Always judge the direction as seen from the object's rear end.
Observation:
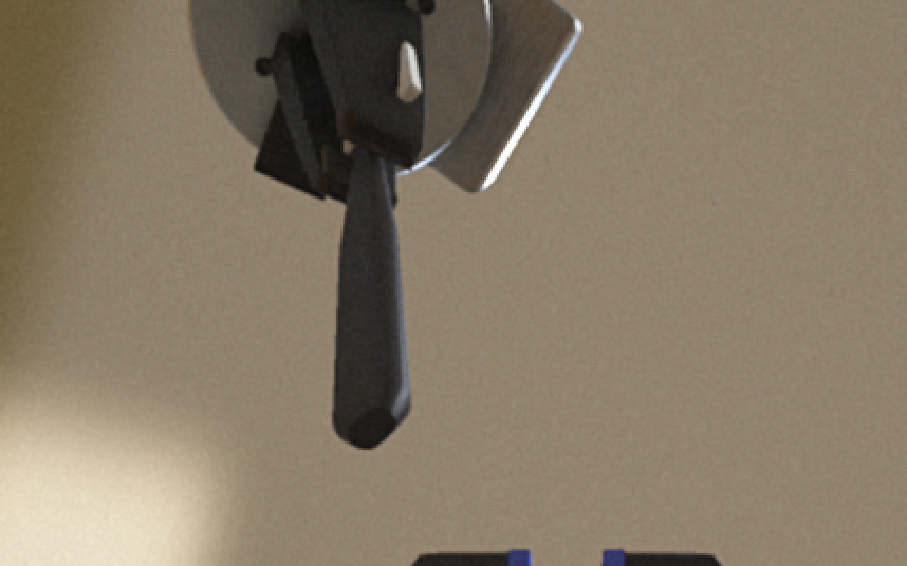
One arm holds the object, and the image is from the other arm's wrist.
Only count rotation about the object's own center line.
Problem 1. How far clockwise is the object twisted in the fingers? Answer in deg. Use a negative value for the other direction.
-20.6

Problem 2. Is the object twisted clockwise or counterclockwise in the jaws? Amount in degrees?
20.6° counterclockwise
